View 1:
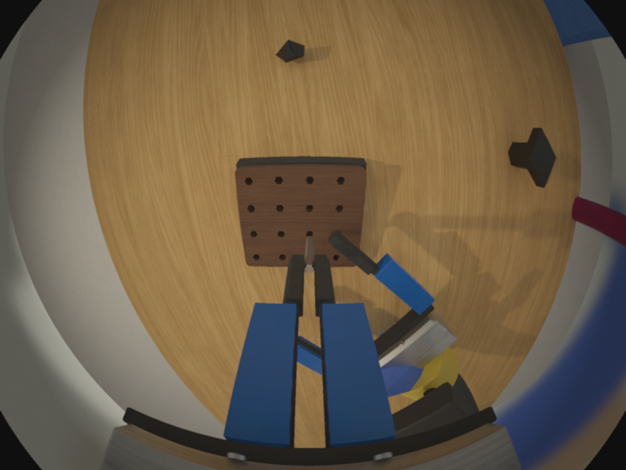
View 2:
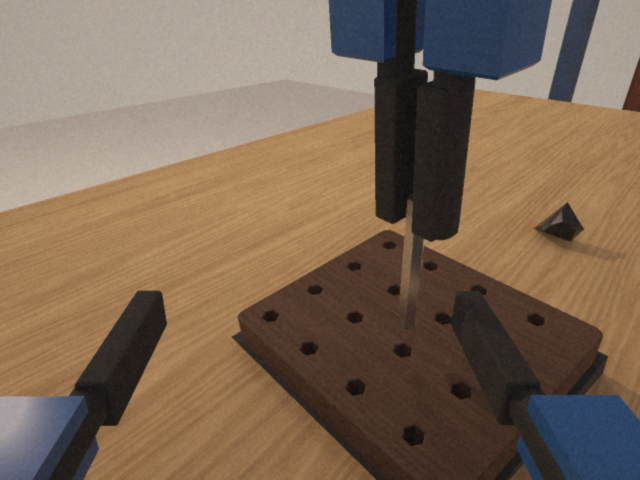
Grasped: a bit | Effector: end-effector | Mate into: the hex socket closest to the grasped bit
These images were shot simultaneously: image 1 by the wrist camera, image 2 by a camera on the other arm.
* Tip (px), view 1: (310,239)
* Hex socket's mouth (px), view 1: (309,234)
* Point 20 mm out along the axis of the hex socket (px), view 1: (309,246)
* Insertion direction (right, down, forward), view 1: [-0.01, -0.43, 0.90]
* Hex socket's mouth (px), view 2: (402,350)
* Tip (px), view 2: (406,325)
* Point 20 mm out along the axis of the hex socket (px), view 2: (404,305)
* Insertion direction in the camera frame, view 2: [0.08, 0.82, 0.56]
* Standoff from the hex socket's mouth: 11 mm
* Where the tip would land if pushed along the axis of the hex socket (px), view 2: (405,348)
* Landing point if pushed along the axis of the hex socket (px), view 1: (310,233)
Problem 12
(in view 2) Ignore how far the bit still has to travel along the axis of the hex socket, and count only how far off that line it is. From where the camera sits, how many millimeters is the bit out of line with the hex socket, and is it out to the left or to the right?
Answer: 1 mm, to the right
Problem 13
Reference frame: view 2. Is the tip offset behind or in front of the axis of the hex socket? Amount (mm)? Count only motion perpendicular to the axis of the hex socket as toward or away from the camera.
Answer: 1 mm behind
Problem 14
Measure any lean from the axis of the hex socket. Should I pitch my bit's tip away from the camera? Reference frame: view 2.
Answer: Yes.
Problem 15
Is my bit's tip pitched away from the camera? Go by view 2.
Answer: No.
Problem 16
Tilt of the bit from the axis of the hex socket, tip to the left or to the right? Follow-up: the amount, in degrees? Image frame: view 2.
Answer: 2° left
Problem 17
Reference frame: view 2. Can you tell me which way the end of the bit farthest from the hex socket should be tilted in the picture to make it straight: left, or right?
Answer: Left
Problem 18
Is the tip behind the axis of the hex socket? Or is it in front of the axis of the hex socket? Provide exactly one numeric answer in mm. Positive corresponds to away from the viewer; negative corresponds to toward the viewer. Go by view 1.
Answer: -1
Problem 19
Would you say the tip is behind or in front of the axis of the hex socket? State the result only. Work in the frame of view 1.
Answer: In front
